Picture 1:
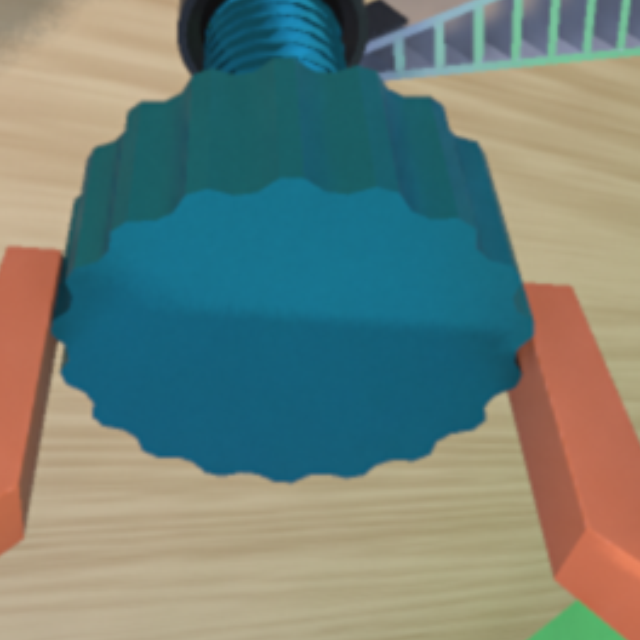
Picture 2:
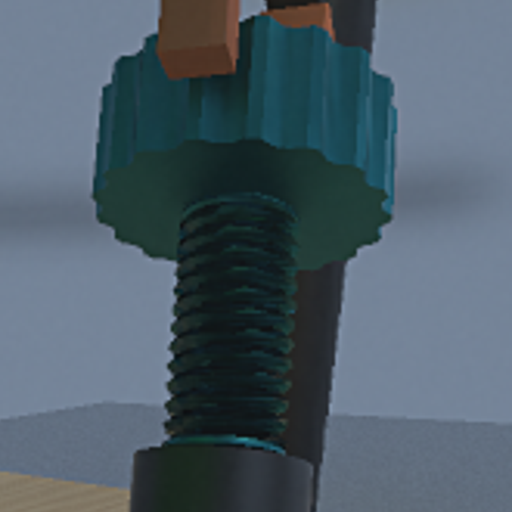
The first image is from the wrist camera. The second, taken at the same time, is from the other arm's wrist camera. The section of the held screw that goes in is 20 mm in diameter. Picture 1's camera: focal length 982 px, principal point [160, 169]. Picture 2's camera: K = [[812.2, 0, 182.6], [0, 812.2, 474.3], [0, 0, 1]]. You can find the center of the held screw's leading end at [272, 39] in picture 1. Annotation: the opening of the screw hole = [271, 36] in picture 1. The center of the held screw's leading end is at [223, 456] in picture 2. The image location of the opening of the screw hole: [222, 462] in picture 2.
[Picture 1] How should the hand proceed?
It's lined up and straight, so guide it straight in.
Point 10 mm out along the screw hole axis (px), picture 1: [273, 76]
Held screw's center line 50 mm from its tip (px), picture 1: [284, 302]
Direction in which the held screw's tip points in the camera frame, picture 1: [0.06, -0.66, 0.75]
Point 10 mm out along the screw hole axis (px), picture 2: [227, 399]
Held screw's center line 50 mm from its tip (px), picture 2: [244, 156]
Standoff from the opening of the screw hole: 0.8 mm
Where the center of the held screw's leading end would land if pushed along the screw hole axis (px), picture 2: [222, 462]
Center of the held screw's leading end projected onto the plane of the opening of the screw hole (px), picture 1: [271, 36]
